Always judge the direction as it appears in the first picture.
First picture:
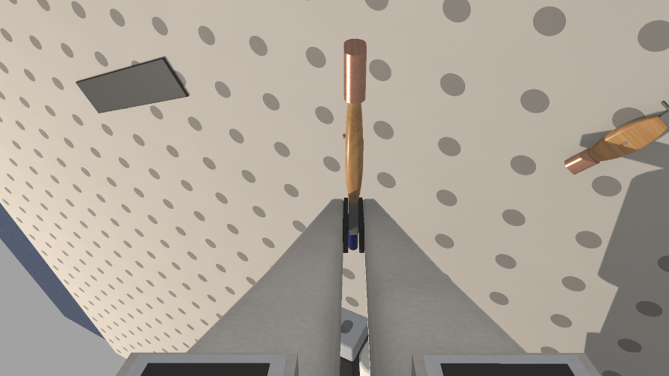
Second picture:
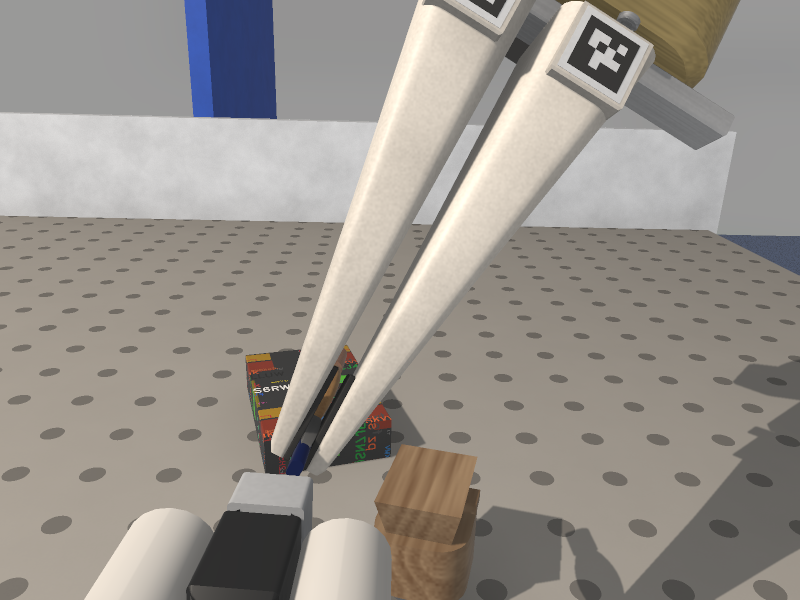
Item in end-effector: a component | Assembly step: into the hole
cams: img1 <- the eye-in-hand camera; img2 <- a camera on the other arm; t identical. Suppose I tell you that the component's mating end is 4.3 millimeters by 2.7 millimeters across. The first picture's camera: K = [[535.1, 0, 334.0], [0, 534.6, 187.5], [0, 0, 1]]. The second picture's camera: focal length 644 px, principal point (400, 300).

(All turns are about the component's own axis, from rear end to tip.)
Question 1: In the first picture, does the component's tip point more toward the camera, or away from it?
Away
